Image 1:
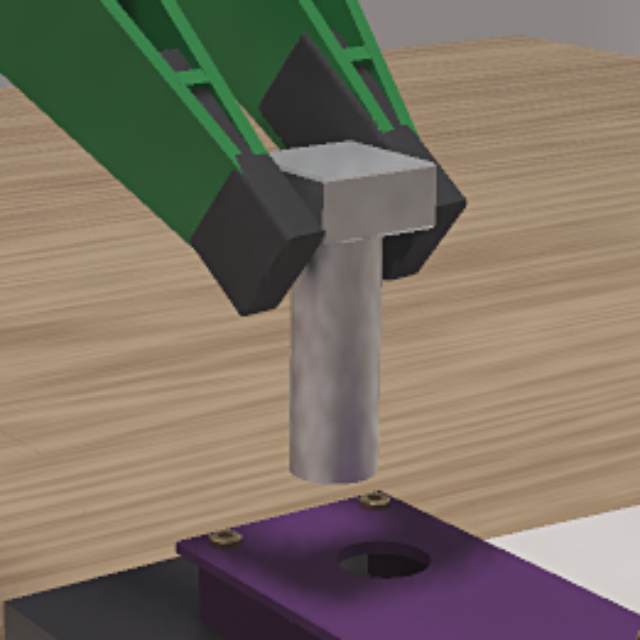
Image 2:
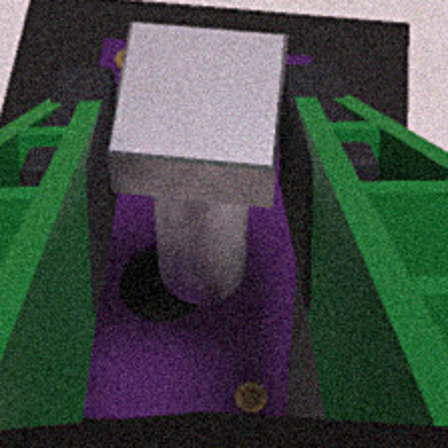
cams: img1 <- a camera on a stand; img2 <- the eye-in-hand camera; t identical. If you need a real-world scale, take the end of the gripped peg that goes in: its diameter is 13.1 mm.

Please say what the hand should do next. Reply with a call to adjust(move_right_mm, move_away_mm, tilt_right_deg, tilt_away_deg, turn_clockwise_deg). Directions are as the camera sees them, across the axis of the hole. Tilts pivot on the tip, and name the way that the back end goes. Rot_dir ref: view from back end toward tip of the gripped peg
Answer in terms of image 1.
adjust(7.6, 1.7, 0, 0, 0)
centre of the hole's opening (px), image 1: (383, 559)
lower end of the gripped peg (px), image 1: (333, 468)
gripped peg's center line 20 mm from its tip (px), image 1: (335, 338)
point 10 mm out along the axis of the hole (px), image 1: (384, 496)
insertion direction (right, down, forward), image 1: [0.00, 0.96, 0.28]
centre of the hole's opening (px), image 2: (162, 282)
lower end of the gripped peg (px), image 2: (202, 264)
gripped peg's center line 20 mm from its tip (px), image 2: (201, 200)
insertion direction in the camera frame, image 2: [0.02, 0.57, 0.82]
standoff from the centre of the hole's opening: 14.8 mm
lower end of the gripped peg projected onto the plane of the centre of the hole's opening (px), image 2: (202, 305)
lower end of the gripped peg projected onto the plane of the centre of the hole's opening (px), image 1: (331, 562)

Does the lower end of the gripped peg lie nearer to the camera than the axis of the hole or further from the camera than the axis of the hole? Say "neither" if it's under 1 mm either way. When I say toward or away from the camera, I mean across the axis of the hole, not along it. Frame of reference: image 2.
nearer

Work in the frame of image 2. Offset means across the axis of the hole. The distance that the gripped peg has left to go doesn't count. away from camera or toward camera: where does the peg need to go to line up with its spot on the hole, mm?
away from camera, 4.4 mm

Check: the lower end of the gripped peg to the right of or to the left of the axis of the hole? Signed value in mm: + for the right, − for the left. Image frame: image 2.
6.4

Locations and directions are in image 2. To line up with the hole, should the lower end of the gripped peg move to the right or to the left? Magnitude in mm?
6.4 mm left
